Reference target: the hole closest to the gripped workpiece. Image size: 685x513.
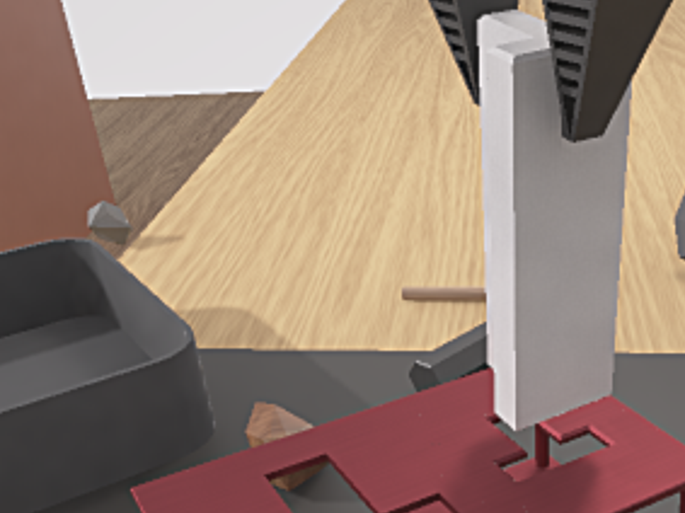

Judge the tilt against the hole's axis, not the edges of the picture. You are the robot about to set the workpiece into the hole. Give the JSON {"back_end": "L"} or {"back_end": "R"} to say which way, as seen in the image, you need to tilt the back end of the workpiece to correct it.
{"back_end": "L"}
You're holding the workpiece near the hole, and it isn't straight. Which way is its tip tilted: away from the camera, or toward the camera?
away
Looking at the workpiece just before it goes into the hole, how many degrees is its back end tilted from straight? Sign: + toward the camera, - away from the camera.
+5°
